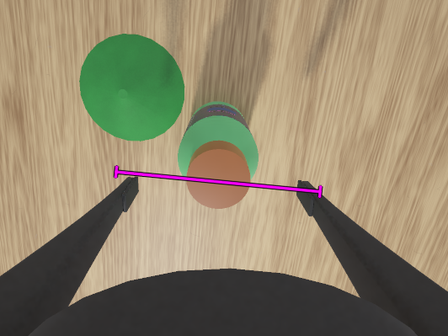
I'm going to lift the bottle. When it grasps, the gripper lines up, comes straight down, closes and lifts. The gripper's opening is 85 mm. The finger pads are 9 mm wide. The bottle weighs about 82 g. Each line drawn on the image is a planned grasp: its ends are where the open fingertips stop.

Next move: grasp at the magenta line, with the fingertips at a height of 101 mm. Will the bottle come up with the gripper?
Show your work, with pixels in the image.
Open fingertips: (116, 171) and (320, 191)
Way in: clear.
Between the pads: nothing. They close 6 mm short of it.
Answer: No.
